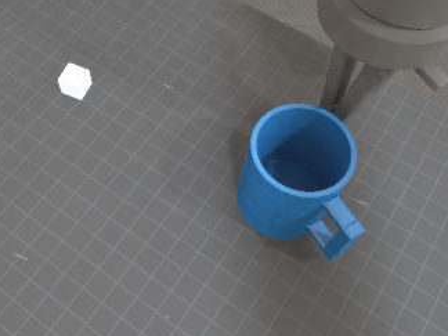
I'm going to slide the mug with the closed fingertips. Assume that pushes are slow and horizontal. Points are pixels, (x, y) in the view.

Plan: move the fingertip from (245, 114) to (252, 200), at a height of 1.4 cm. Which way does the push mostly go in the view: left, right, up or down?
down

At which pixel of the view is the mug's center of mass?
(294, 185)

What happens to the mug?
It slides, and turns counterclockwise by about 45° (seen from above).
